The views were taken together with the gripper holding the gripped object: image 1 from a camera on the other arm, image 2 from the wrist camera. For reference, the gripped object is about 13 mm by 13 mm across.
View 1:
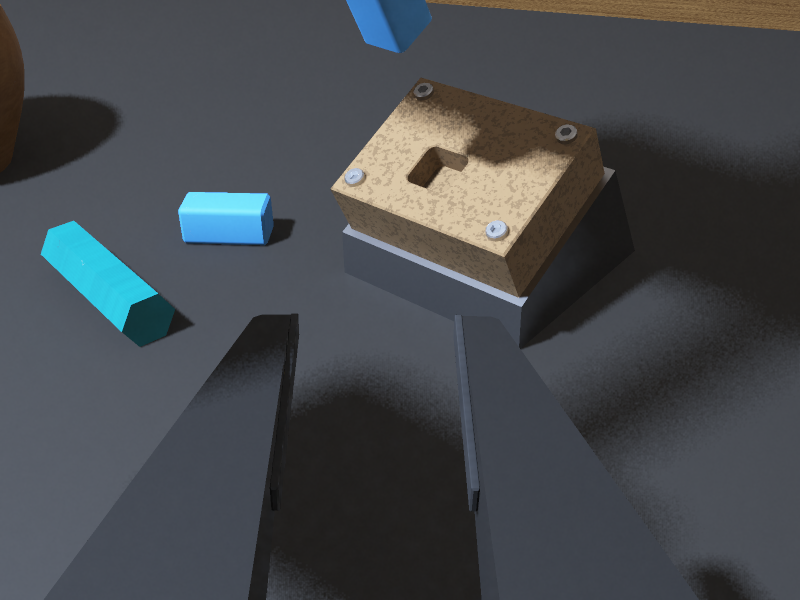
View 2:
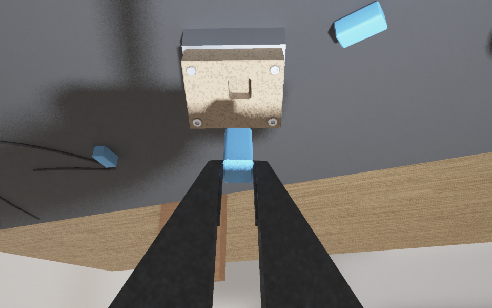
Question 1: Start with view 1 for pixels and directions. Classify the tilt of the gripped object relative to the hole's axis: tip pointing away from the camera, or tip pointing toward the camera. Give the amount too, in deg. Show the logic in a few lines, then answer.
If it were straight, the gripped object would be seen about 52° from end-on
It's seen about 52° from end-on
Its tail end leans 52 - 52 = 0°
Answer: 0°

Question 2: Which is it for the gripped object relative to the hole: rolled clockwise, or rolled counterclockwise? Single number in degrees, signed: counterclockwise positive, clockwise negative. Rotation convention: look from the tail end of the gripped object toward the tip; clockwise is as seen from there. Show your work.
Across its tip, its midline runs from (385, 48) to (413, 16)
Matched to the hole, that would run from (386, 48) to (412, 16)
So it's rolled about 2° clockwise
Answer: -2

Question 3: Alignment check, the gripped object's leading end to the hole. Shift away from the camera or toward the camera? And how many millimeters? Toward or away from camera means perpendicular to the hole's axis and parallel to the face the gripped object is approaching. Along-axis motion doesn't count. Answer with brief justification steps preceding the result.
View 1: tip at (399, 32), hole at (437, 168)
View 2: tip at (238, 138), hole at (239, 89)
Let g be the gap along the axis, d the offset away from view 1's camera, and s the offset to the right in view 1
s ≈ 3.5 mm
In view 1 it looks 33.2 mm out along the axis: 0.7 g + 0.71 d - 0.01 s = 33.2
In view 2 it looks 0.2 mm across the axis (right is positive): 0.81 d - 0.59 s = 0.2
Solving: g = 44.6 mm, d = 2.8 mm
Answer: 2.8 mm toward

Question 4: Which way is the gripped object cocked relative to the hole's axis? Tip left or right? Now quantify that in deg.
1° right
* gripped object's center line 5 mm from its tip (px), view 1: (392, 16)
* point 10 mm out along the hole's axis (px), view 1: (427, 143)
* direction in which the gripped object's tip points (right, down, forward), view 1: [0.31, 0.54, 0.78]
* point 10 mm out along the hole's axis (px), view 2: (239, 96)
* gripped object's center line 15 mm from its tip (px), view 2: (238, 156)
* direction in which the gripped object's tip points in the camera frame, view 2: [-0.01, -0.59, 0.81]
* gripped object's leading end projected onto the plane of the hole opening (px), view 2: (239, 95)
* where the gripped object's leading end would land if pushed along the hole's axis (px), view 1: (446, 156)
